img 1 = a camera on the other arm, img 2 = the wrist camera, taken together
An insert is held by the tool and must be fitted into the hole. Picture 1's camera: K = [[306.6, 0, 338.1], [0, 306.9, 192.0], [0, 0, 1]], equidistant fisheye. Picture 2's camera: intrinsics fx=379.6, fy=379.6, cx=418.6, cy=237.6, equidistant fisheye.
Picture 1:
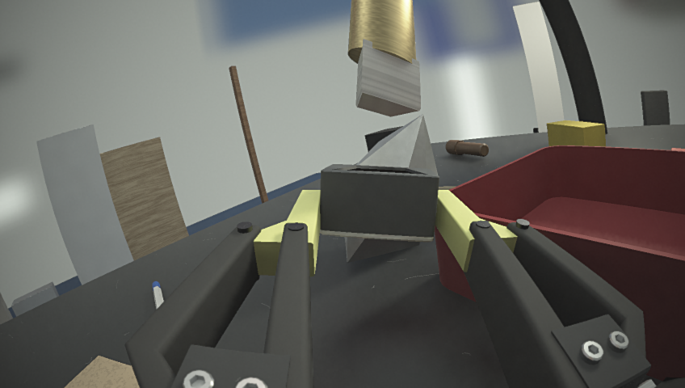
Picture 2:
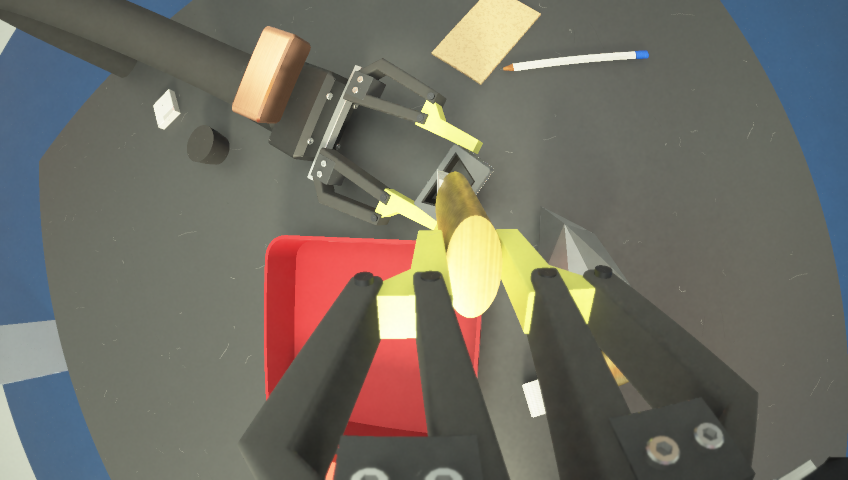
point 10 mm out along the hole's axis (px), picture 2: (447, 187)
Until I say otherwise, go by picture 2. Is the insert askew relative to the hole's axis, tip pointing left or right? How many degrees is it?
left, 16 degrees
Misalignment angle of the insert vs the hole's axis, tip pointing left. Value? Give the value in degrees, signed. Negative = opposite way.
16
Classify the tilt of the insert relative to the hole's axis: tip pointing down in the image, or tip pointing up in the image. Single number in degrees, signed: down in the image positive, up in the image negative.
-10
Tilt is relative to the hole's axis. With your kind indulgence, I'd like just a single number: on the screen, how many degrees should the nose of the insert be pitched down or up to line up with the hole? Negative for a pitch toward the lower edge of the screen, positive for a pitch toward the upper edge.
-10°
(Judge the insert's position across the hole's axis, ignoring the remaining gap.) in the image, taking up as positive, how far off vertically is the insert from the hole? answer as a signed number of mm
-3.2 mm
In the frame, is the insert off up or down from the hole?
down
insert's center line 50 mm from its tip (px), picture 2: (461, 230)
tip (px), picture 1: (383, 107)
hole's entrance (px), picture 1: (380, 169)
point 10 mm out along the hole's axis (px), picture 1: (381, 143)
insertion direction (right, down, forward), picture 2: [0.27, -0.19, 0.94]
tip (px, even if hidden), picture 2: (450, 196)
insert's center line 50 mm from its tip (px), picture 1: (383, 14)
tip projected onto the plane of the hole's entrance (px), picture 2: (459, 192)
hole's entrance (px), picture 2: (451, 186)
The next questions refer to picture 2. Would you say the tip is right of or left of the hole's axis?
right
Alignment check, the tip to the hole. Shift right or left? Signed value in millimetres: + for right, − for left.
-4.6
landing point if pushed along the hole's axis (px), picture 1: (380, 167)
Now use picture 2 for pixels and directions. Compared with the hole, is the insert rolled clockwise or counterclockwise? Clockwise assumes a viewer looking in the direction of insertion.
counterclockwise
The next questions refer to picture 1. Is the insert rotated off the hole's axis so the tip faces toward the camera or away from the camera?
toward
